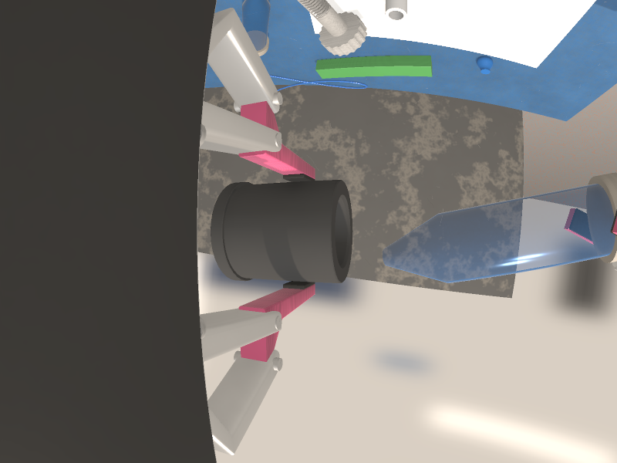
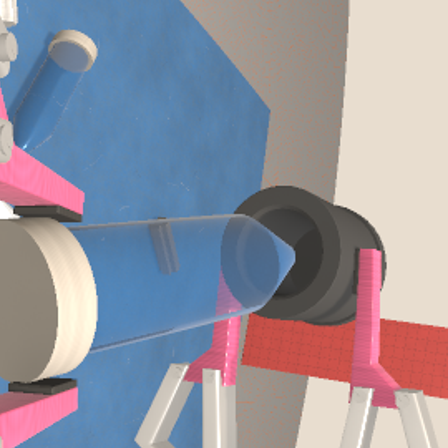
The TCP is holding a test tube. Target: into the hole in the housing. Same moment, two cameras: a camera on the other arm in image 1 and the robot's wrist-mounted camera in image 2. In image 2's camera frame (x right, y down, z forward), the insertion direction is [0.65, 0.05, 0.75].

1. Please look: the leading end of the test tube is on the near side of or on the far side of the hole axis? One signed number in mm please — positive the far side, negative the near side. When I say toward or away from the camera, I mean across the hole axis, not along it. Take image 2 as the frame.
-11.3

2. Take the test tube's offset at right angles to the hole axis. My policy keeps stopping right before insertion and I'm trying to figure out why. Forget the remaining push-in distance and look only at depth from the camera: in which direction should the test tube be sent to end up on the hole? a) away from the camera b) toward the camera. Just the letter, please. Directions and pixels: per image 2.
a

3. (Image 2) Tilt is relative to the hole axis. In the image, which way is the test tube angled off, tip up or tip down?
Tip up

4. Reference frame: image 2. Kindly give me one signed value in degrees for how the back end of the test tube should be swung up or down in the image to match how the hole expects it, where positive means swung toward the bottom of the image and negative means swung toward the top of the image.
-13°

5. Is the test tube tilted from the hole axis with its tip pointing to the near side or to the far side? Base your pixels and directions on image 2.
Near side

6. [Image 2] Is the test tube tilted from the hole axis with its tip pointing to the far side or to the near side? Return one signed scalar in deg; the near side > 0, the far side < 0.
7

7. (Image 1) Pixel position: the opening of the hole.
(343, 231)

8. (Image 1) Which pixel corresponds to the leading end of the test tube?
(385, 257)

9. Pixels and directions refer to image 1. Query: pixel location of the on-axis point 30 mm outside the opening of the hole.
(411, 231)

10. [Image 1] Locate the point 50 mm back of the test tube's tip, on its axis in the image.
(502, 238)

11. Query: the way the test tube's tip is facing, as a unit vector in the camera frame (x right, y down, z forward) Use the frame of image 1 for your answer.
[-0.86, 0.16, 0.48]

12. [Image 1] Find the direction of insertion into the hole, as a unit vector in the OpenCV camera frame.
[-0.95, 0.00, 0.31]

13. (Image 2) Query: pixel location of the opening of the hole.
(278, 251)

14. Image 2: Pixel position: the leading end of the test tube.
(285, 256)

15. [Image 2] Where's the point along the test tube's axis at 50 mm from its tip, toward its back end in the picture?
(180, 273)

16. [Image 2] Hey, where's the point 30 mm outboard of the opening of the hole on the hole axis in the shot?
(239, 240)

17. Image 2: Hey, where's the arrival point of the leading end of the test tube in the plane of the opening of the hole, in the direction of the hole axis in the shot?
(307, 262)

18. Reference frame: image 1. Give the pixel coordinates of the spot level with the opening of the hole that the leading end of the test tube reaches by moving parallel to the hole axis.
(342, 256)

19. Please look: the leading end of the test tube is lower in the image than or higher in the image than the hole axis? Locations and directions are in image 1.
Lower

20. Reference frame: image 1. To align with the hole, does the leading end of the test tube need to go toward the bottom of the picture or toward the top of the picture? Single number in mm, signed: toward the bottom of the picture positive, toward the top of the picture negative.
-11.0
